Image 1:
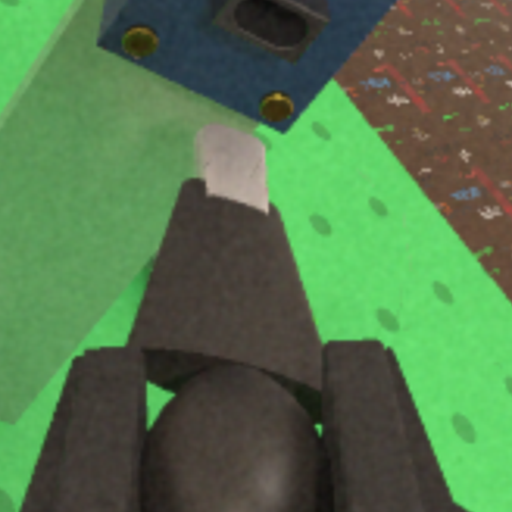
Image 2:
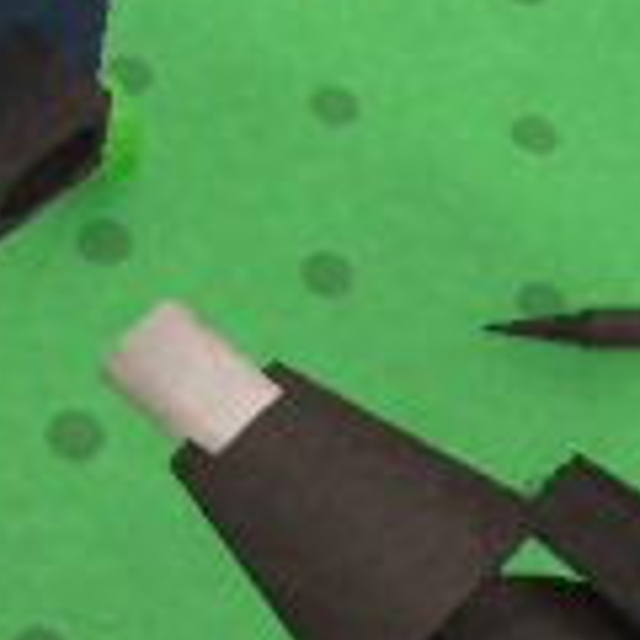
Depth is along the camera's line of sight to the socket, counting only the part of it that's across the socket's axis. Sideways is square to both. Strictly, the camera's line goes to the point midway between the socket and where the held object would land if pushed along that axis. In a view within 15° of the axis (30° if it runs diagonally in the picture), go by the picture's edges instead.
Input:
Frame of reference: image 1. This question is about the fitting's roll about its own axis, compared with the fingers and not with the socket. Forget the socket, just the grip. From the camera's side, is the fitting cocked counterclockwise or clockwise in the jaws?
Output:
clockwise

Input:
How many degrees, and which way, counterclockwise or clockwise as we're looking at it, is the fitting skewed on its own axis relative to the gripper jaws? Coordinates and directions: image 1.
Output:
26 degrees clockwise

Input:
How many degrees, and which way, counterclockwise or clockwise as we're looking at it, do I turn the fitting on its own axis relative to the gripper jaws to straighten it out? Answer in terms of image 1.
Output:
26 degrees counterclockwise

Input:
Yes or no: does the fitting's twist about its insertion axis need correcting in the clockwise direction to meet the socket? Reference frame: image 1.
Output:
Yes

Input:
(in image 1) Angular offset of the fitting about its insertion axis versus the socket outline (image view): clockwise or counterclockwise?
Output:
counterclockwise

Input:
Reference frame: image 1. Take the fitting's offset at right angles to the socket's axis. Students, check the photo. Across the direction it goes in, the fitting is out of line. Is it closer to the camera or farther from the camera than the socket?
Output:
Farther

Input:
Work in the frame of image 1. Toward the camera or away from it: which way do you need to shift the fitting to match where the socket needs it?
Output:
Toward

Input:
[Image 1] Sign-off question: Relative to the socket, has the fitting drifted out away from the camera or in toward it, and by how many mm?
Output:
Out away from the camera, 12.8 mm

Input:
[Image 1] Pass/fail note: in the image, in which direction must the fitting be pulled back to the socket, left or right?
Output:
Right

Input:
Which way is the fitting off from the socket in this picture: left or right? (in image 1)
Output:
left
